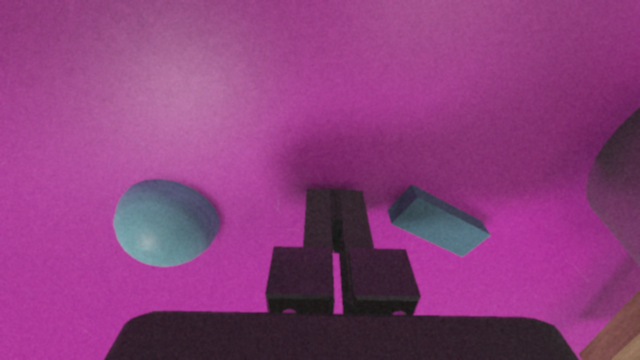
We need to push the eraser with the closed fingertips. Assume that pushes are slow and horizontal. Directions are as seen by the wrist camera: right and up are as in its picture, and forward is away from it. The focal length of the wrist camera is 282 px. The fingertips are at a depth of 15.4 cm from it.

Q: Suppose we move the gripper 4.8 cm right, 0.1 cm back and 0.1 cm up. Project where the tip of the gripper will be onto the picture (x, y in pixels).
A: (420, 204)

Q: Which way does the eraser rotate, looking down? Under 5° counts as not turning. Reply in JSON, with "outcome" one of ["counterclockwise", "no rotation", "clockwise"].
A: {"outcome": "clockwise"}
